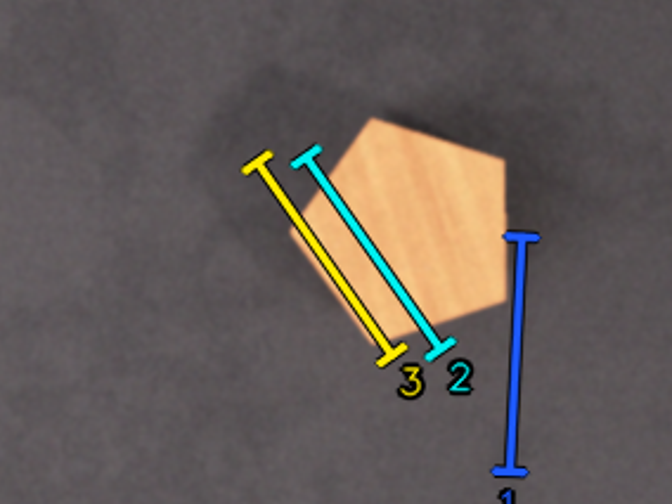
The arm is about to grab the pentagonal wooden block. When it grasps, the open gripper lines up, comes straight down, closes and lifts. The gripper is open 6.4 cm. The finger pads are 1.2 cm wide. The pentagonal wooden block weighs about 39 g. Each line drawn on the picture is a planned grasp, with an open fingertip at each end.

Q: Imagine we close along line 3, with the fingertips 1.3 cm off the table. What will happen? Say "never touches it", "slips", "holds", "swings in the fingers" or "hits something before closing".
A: holds
